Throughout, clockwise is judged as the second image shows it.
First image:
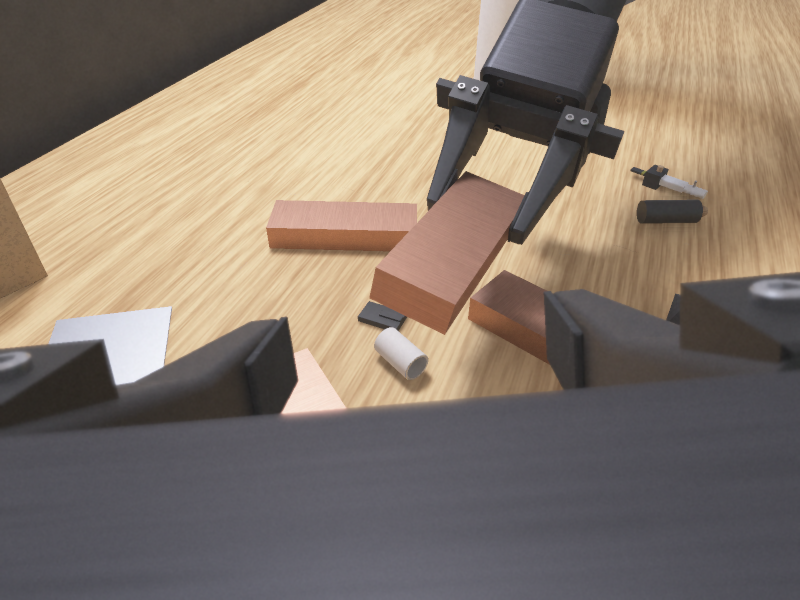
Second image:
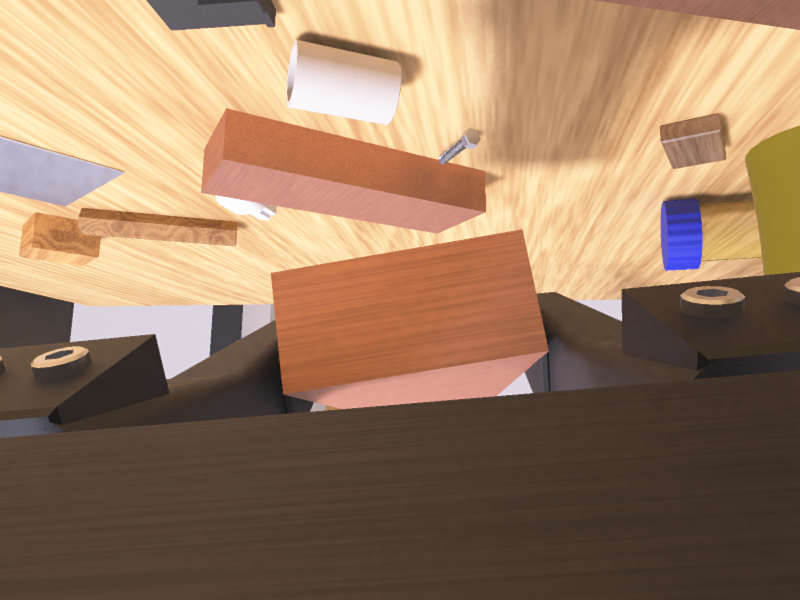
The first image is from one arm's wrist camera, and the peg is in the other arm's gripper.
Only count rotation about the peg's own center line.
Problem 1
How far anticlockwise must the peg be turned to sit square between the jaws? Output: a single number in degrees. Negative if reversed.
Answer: -4

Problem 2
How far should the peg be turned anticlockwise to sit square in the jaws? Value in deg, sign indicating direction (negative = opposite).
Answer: -4

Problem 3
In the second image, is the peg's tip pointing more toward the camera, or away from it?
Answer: Away
